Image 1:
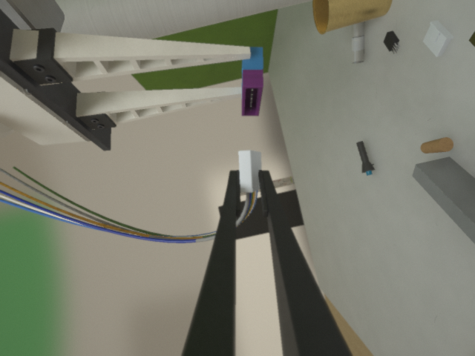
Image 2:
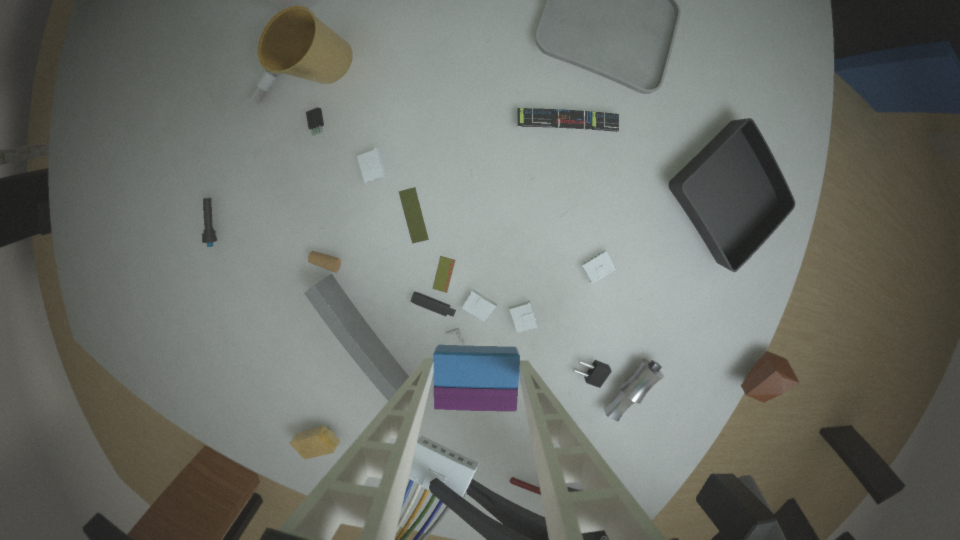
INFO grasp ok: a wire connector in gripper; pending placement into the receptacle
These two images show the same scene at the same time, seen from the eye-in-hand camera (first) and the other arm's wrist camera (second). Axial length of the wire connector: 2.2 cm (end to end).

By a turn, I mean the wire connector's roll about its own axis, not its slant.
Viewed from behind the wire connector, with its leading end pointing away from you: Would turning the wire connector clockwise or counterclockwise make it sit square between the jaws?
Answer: Clockwise

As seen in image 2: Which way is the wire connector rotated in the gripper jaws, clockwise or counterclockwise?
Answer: Clockwise

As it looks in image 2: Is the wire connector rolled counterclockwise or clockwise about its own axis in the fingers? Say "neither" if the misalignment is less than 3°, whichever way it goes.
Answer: Clockwise

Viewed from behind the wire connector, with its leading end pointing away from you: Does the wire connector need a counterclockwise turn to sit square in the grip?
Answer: No
